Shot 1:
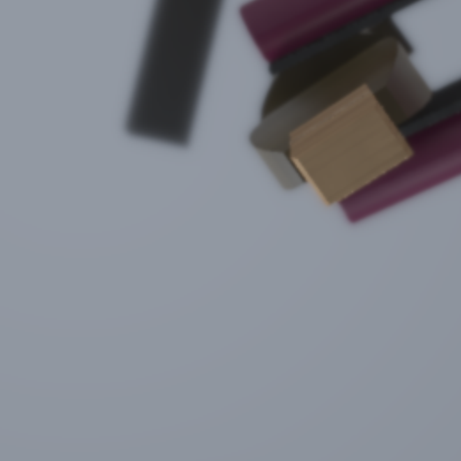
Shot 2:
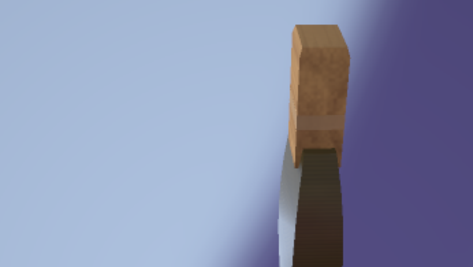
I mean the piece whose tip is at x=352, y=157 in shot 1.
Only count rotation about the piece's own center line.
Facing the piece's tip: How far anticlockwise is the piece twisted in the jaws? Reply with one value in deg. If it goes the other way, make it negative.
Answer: 7

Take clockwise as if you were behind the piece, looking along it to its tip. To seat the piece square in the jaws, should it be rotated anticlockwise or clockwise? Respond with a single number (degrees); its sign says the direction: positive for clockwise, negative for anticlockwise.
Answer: -7

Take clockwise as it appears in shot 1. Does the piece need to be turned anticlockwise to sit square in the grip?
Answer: no
